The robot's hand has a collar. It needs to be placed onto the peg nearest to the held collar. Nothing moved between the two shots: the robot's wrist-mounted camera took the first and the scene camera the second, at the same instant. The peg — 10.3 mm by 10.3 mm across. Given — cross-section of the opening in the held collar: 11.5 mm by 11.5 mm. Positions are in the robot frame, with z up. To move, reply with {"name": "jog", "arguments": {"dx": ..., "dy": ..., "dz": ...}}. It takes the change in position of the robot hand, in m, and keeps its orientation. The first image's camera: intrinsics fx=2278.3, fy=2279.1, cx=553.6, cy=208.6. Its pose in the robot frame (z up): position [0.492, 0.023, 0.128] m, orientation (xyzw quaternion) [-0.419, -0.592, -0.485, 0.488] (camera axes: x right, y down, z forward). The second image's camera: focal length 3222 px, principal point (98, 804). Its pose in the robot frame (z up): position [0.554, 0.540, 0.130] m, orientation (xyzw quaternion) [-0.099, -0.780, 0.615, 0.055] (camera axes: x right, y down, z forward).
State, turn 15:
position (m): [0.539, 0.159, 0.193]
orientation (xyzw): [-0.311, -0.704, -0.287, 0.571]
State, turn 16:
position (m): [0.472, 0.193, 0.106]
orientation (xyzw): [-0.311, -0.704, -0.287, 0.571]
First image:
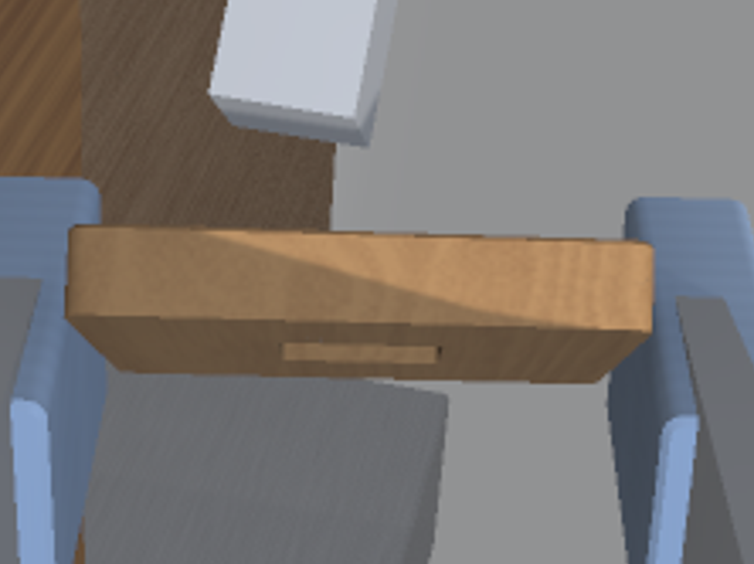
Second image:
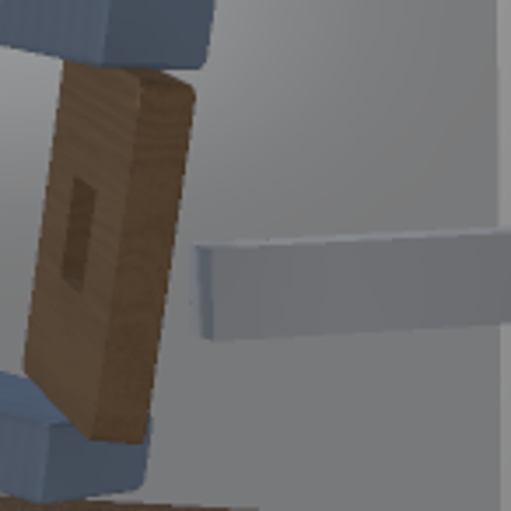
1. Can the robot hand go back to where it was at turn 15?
{"name": "jog", "arguments": {"dx": 0.067, "dy": -0.034, "dz": 0.087}}

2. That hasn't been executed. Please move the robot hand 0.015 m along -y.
{"name": "jog", "arguments": {"dx": 0.000, "dy": -0.015, "dz": 0.000}}
